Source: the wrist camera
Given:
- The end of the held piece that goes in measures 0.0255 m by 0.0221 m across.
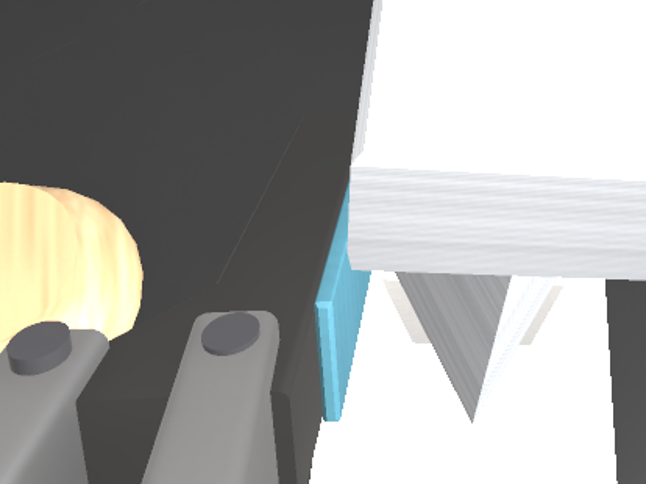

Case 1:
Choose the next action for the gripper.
It's lined up and straight, so slide it straight in.
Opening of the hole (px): [472, 335]
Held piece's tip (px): [475, 318]
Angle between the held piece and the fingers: 63°
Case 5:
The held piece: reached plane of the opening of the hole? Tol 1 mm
No
